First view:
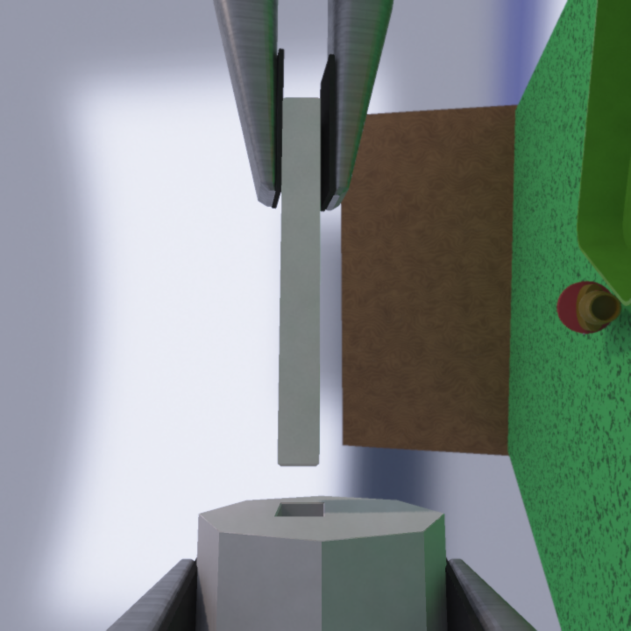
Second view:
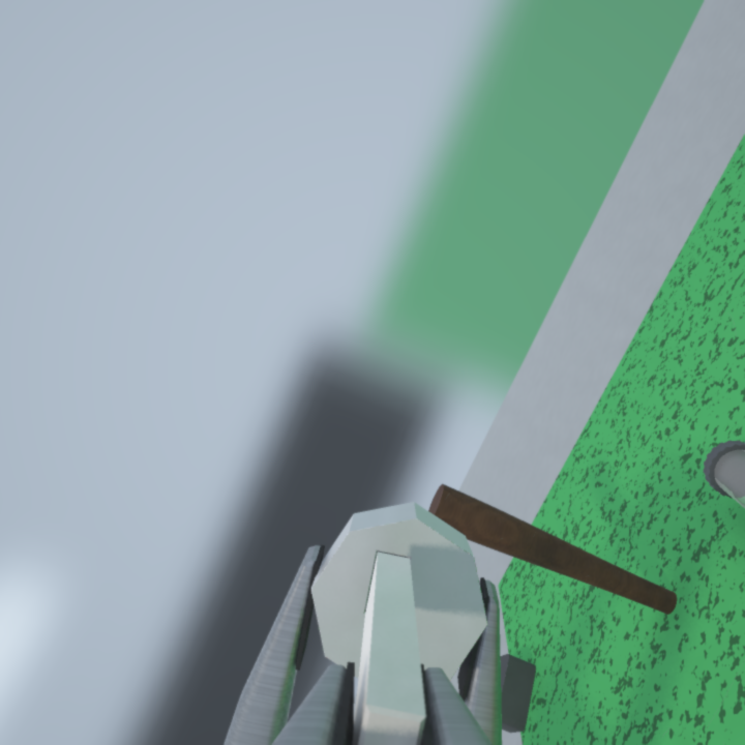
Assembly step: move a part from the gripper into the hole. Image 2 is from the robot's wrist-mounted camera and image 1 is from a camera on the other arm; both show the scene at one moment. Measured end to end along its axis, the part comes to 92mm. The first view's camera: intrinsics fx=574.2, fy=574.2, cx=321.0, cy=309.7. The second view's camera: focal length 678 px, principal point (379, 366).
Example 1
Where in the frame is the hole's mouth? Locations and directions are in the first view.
(301, 509)

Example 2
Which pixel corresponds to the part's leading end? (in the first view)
(299, 463)

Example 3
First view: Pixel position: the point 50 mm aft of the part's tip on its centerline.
(301, 263)

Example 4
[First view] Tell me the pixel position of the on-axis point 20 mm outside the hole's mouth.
(301, 422)

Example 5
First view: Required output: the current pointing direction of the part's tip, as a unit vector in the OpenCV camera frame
[0.00, 0.98, -0.18]

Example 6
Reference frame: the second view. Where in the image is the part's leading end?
(387, 585)

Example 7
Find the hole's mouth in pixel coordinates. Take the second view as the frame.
(387, 585)

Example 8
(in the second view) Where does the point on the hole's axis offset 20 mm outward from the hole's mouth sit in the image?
(387, 608)

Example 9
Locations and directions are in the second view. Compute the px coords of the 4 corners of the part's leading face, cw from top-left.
(379, 554), (406, 559), (395, 617), (368, 611)

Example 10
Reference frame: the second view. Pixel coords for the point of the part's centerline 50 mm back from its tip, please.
(386, 658)

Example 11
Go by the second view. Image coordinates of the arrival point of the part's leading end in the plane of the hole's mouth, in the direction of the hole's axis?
(387, 575)

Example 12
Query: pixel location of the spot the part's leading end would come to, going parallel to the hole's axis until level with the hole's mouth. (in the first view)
(299, 506)

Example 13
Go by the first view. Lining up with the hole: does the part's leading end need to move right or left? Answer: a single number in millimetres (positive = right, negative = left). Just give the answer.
+0.4

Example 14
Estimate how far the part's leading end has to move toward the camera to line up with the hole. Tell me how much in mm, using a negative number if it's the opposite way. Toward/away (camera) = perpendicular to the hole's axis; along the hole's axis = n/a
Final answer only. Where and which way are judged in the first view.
+3.1

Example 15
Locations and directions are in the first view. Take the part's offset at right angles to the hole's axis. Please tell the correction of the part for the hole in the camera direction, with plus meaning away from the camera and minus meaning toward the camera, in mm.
-3.1 mm

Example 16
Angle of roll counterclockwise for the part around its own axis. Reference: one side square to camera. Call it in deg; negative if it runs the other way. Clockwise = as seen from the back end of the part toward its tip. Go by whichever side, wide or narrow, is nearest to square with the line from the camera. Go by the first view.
-2

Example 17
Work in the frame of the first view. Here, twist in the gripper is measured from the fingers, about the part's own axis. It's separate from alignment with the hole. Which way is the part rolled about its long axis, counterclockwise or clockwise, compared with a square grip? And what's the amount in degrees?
Clockwise, 10°
